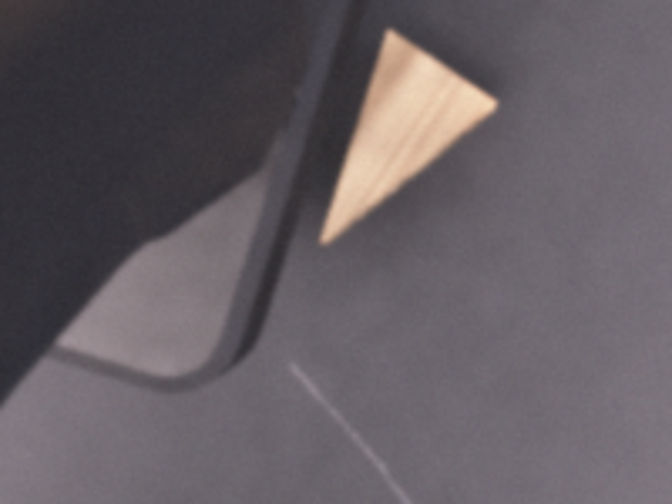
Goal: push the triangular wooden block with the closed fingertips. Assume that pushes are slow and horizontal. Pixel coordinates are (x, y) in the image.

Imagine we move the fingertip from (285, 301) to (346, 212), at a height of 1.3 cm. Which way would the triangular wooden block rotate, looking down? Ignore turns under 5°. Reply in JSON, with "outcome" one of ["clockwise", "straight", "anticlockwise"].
{"outcome": "straight"}
